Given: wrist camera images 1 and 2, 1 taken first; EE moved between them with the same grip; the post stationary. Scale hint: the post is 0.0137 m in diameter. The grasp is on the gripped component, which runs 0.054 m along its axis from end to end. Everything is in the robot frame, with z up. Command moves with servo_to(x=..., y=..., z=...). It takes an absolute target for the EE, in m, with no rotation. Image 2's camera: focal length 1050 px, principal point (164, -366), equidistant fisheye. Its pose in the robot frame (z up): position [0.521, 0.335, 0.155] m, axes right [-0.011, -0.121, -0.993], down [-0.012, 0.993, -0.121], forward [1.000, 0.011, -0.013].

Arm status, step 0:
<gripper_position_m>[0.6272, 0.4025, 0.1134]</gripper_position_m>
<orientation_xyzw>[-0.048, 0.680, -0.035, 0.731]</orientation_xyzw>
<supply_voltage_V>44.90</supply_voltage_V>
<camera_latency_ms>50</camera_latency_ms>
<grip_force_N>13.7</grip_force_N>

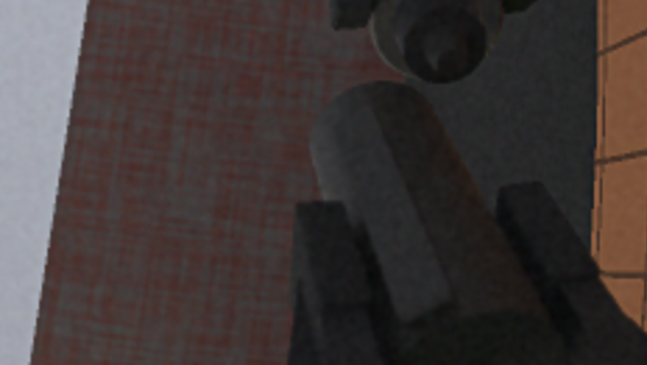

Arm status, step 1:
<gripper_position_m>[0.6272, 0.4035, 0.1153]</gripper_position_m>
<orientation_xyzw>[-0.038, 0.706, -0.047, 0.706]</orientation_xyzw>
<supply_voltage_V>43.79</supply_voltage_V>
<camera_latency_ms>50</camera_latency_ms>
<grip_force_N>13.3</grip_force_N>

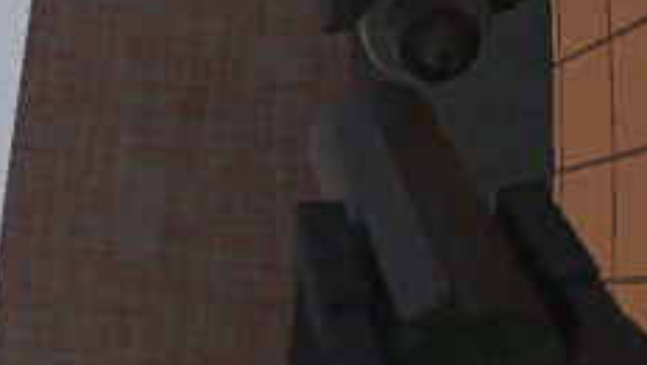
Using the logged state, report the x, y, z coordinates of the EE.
[0.6272, 0.4035, 0.1153]
